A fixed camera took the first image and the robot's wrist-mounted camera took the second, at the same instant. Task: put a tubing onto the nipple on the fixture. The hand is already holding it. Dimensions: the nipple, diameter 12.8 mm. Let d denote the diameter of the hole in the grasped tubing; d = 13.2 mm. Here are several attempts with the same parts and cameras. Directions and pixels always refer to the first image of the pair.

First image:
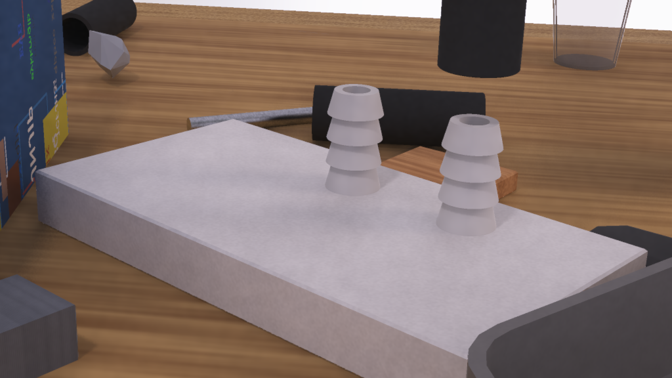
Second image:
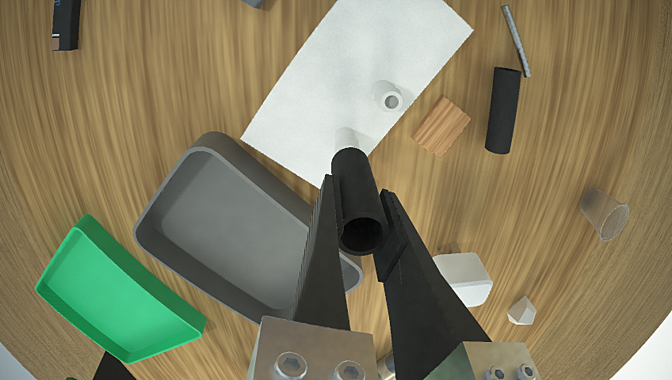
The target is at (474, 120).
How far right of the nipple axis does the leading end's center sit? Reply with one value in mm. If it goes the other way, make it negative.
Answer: -0.1
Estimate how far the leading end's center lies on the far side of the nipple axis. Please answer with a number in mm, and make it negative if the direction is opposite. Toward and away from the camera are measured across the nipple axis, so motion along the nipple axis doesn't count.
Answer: 0.0
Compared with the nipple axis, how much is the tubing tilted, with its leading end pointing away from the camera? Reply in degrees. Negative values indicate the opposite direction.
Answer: 0
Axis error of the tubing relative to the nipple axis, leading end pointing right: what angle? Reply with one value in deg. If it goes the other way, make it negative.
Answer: 0
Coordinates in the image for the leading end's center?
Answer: (478, 68)
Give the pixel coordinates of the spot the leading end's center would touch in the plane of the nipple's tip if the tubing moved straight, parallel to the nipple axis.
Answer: (474, 120)

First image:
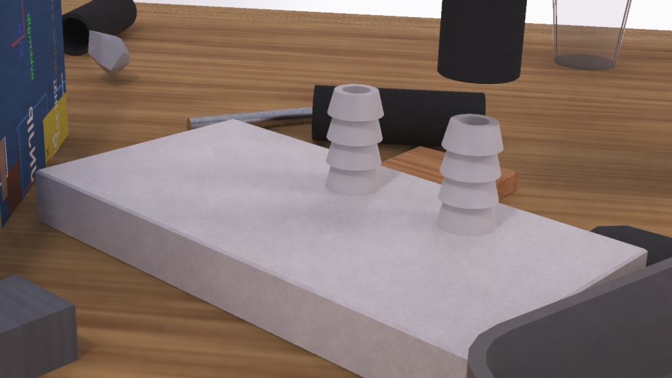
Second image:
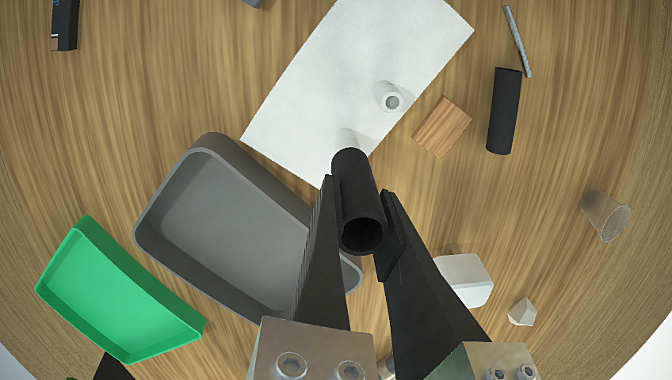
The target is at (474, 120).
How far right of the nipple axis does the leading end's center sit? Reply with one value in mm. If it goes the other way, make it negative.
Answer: 0.0
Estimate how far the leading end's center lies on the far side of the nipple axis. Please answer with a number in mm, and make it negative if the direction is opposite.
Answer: 0.0
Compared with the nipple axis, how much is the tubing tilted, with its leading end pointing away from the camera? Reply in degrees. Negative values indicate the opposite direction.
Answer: 0
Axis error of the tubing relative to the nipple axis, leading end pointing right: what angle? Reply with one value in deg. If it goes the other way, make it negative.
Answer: 0
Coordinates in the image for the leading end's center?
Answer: (478, 73)
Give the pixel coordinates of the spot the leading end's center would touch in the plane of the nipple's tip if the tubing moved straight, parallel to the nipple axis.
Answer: (474, 120)

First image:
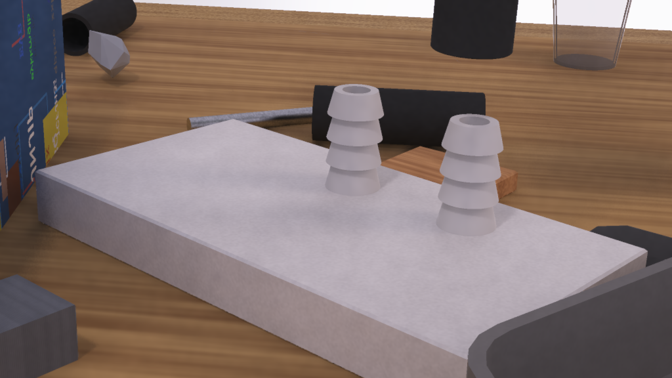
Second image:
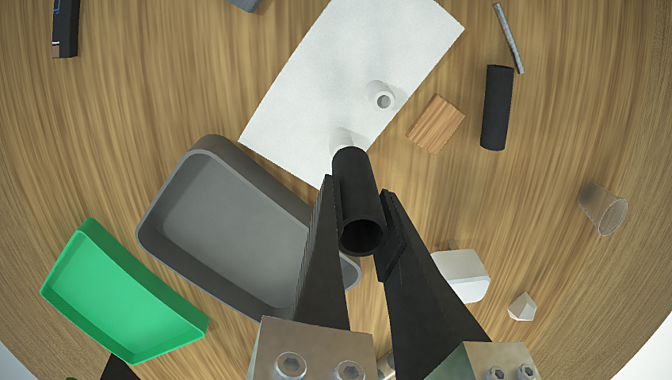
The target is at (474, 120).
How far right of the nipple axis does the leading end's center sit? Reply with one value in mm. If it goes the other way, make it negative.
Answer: -1.8
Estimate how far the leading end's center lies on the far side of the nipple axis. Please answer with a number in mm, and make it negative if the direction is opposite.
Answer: +2.8
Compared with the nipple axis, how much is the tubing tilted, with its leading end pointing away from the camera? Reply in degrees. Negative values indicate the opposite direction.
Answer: +1
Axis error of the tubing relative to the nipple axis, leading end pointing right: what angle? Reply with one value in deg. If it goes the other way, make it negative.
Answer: -1
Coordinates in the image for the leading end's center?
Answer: (471, 49)
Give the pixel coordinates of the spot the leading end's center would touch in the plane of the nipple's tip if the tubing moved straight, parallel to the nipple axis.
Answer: (465, 116)

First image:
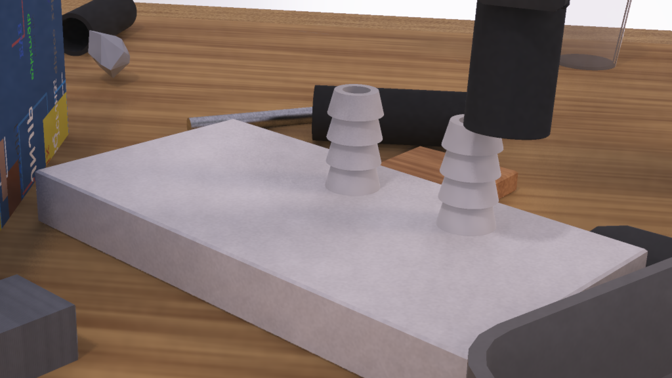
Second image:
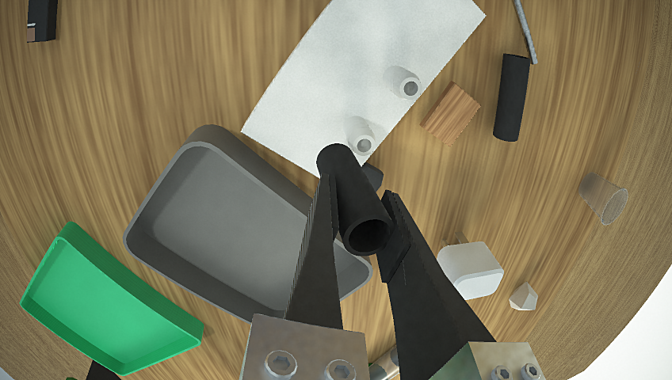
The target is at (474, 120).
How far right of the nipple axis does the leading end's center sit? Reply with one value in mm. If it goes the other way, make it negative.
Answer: +6.4
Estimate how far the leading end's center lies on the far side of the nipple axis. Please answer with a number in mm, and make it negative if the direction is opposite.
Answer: -12.6
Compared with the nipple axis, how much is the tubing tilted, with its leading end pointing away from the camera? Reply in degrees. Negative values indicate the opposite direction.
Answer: -6
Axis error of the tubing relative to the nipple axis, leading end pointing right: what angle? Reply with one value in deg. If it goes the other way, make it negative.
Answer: -2
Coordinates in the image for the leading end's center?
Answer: (506, 130)
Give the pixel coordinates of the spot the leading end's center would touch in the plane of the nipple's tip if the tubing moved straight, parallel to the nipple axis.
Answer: (505, 141)
